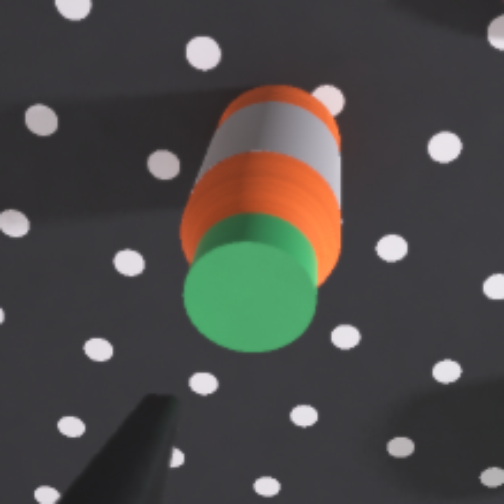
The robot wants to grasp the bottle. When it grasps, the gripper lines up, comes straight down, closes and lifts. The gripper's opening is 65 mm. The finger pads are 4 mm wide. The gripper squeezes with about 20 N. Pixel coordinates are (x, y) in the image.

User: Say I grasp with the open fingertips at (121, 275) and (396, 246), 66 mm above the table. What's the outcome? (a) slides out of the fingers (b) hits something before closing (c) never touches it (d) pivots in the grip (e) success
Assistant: e
